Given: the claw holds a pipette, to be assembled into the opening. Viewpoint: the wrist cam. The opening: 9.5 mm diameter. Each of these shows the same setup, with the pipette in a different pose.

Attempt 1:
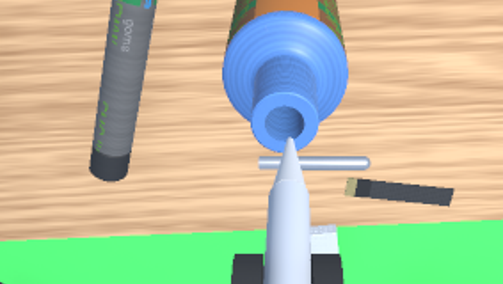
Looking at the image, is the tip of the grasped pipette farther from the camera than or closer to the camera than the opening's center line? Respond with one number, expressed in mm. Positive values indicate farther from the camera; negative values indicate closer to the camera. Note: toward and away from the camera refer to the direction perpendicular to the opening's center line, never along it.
-1
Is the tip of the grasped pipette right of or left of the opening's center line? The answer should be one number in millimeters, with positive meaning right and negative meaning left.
+1
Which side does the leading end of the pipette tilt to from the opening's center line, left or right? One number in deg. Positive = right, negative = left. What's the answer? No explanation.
+1
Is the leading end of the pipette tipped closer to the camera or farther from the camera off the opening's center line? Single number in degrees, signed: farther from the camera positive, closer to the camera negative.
0
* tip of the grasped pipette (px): (290, 140)

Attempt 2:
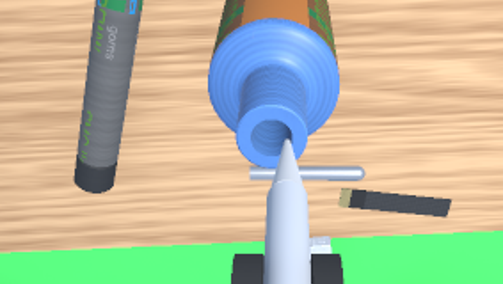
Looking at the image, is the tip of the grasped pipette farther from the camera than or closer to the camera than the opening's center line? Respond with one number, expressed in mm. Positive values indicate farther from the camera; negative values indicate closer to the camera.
+1
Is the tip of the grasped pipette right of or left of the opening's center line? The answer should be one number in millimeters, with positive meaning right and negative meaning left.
+4
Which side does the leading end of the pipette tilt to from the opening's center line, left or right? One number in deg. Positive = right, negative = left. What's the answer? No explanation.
0
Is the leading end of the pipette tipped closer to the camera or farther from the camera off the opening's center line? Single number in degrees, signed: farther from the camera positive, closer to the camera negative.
0
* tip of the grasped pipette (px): (287, 142)

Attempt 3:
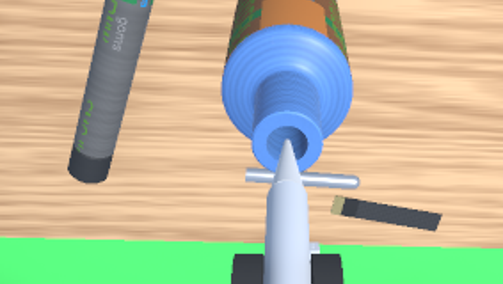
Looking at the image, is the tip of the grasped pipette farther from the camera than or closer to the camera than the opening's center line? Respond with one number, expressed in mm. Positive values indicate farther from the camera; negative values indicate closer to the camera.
-1
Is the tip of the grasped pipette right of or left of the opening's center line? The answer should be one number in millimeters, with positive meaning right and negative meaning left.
0
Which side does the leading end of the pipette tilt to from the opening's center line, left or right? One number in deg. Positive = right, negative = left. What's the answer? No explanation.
0
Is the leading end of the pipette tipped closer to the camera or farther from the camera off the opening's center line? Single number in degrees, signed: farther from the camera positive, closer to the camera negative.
0
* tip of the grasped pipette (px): (287, 142)

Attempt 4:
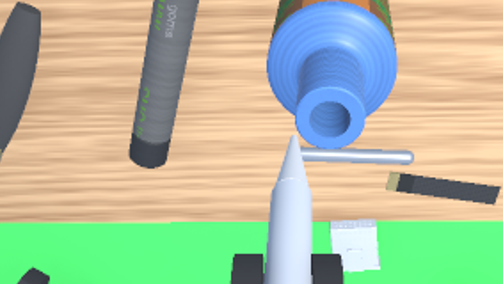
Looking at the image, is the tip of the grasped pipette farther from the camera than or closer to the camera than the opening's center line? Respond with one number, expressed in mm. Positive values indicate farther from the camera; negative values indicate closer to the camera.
+2
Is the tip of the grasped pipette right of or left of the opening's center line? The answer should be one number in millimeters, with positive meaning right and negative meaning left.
-8
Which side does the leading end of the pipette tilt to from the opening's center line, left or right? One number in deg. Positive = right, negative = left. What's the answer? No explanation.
-2
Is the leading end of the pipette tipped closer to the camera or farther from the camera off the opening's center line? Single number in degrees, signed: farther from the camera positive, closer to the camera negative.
0
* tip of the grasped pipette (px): (294, 137)

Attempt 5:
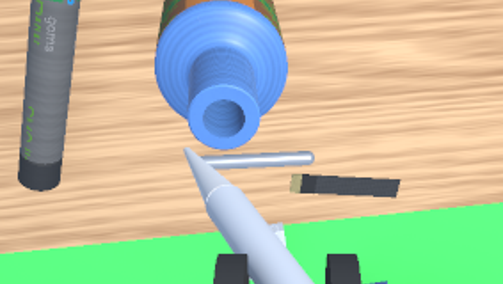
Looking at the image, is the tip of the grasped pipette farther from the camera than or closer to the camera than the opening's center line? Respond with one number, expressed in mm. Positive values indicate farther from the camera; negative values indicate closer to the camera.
+5
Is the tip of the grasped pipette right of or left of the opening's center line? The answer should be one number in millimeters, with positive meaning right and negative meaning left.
-8
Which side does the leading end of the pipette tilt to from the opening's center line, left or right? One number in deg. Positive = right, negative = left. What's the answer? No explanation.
-20
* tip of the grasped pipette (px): (186, 149)

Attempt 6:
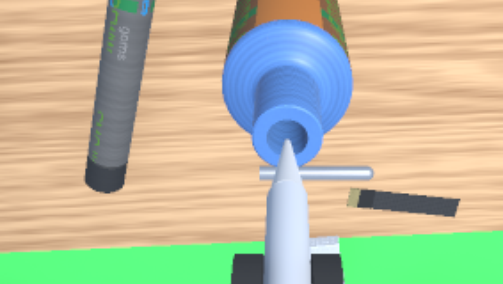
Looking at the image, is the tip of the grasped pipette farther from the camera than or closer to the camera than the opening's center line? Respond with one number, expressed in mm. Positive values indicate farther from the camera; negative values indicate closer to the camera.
0
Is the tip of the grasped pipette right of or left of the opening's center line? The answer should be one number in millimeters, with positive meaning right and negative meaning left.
0
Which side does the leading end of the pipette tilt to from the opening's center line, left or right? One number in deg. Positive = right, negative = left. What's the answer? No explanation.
0
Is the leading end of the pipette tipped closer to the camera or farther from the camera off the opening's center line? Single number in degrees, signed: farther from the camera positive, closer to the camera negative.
0
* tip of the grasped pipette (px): (287, 142)

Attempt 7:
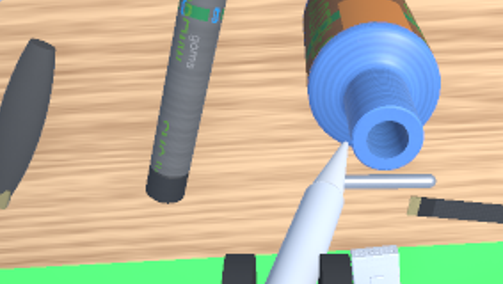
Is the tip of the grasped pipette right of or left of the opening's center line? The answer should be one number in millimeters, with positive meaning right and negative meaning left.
-9
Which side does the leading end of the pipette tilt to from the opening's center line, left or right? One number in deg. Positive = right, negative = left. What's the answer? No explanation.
+15
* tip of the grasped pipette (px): (345, 144)

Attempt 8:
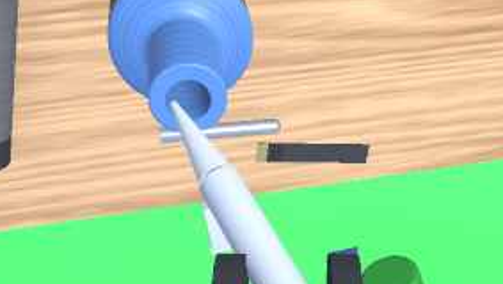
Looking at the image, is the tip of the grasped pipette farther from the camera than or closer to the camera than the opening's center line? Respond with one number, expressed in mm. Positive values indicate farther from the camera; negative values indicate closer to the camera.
0
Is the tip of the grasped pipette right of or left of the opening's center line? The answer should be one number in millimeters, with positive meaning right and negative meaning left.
-3
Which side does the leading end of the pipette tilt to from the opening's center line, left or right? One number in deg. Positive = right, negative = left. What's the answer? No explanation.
-19
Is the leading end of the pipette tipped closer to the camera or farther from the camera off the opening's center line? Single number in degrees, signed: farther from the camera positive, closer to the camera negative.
-14
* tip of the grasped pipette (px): (173, 103)
